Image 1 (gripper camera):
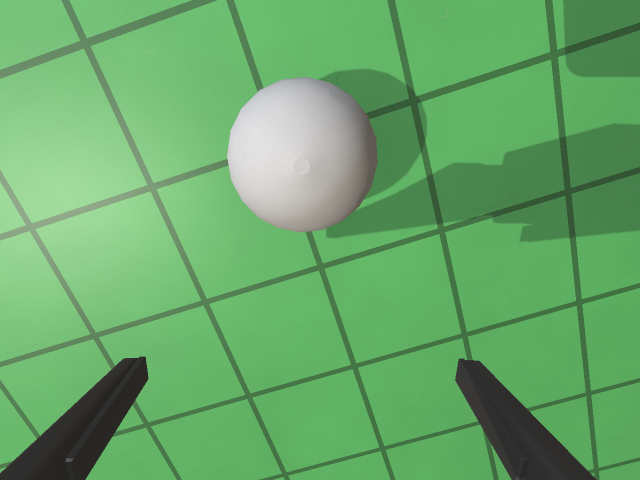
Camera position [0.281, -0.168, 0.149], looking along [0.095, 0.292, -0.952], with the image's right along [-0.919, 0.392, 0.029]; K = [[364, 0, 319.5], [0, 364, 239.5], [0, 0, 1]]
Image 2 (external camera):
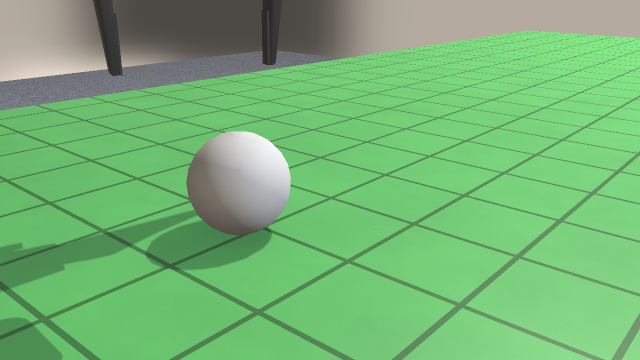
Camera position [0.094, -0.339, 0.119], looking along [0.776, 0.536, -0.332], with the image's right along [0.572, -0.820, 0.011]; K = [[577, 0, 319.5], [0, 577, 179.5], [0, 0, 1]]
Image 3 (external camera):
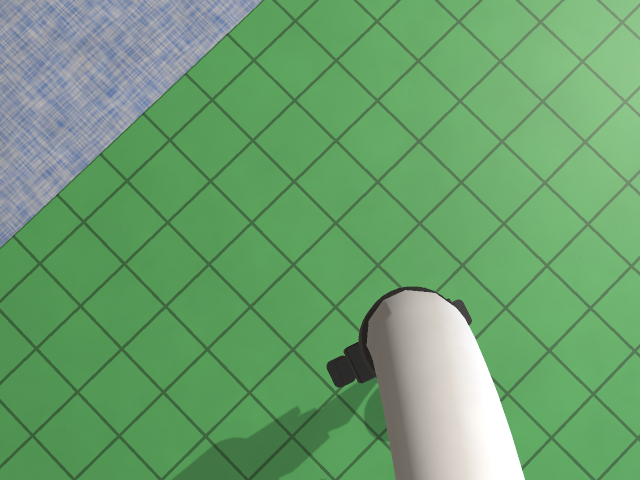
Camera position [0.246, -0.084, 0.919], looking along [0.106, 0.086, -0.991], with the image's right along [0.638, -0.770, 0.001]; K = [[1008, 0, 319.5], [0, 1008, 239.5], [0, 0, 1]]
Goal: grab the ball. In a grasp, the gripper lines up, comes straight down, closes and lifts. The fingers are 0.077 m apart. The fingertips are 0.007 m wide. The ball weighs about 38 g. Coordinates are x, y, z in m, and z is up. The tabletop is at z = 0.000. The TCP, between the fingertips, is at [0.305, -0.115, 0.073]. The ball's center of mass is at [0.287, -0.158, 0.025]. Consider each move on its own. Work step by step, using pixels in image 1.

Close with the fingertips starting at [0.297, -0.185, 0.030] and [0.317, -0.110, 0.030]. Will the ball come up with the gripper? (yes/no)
Open fingertips: [235, 90] and [281, 313]
Their height above the table: 0.030 m
Way in: clear.
The fingers overlap it by 0.015 m from their tips.
They only catch its edge, so the first finger pushes it aside.
Answer: no

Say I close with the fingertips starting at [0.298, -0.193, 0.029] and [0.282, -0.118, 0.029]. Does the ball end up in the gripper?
Open fingertips: [221, 63] and [361, 259]
Their height above the table: 0.029 m
Way in: clear.
The fingers overlap it by 0.021 m from their tips.
Width at the pads: 0.047 m
Once gripped, the pads press on it about 10° from head-on.
Weight: about 38 g
Center of mass: [303, 158], 0.004 m horizontally from the middle of where it's gripped
The pads can hold that.
Answer: Yes

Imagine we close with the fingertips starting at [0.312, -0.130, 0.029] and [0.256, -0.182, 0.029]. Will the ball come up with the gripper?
Open fingertips: [269, 263] and [364, 40]
Their height above the table: 0.029 m
Way in: clear.
The fingers overlap it by 0.020 m from their tips.
Width at the pads: 0.047 m
Once gripped, the pads press on it about 10° from head-on.
Weight: about 38 g
Center of mass: [303, 158], 0.003 m horizontally from the middle of where it's gripped
The pads can hold that.
Answer: Yes
